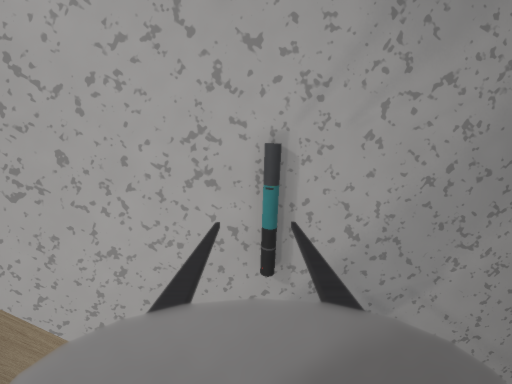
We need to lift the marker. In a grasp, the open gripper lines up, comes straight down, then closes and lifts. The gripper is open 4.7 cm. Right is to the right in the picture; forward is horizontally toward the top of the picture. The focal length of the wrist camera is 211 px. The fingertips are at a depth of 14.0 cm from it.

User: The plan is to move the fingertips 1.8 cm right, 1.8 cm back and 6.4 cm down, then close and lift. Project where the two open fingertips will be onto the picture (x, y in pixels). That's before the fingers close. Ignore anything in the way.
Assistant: (249, 216) and (297, 215)

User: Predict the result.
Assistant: The fingers miss it, and close on air.

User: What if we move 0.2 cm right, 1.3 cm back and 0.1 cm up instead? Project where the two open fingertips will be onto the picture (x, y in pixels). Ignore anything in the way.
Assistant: (223, 242) and (293, 242)

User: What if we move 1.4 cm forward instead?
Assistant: (219, 204) and (291, 204)

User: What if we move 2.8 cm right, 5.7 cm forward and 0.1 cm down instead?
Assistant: (263, 136) and (340, 135)

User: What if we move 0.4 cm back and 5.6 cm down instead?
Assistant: (229, 204) and (280, 204)
